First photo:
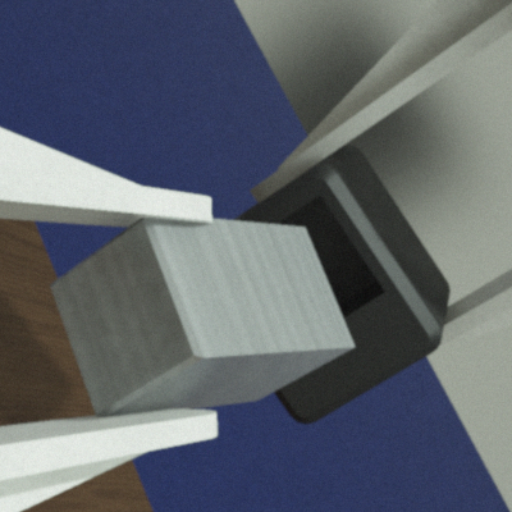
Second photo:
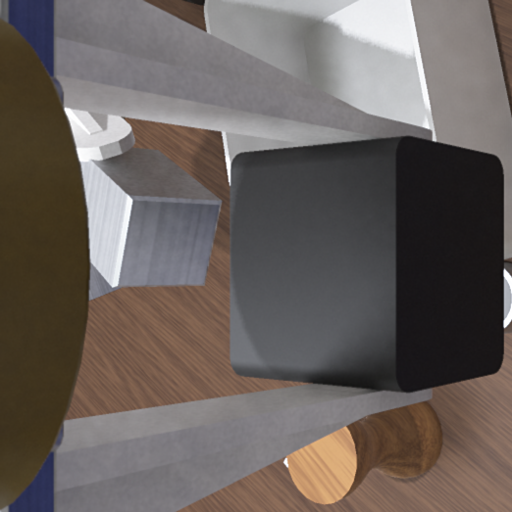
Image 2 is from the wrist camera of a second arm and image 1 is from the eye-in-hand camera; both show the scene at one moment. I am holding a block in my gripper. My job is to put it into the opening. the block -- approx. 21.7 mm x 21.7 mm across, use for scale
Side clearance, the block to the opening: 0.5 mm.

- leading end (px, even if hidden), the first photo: (283, 315)
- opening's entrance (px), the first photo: (305, 274)
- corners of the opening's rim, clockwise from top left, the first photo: (226, 257), (320, 194), (385, 292), (291, 350)
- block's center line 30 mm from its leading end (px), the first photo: (164, 318)
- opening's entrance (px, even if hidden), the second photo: (282, 238)
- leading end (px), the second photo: (169, 244)
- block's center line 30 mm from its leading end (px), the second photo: (121, 198)
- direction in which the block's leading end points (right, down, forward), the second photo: [0.64, 0.40, -0.66]
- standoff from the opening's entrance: 32.8 mm
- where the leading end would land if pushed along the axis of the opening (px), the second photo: (276, 242)
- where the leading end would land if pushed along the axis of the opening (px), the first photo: (314, 273)

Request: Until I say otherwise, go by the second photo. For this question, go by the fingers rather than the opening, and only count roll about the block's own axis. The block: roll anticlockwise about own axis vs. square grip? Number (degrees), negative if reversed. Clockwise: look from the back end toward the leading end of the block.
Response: 24.8

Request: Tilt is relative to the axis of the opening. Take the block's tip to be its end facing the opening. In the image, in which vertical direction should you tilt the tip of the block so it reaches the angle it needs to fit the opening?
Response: Up

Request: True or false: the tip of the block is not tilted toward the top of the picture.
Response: True

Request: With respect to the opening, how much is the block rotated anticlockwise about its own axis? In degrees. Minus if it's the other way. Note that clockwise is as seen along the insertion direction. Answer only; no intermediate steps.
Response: -2.9

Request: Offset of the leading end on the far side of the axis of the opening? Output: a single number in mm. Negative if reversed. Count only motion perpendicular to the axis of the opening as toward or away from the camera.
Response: -1.8

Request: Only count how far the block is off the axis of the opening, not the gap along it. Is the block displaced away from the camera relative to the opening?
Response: No

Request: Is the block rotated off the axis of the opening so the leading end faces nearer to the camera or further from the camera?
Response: nearer

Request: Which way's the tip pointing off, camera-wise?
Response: Toward the camera.

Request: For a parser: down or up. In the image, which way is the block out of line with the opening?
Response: down
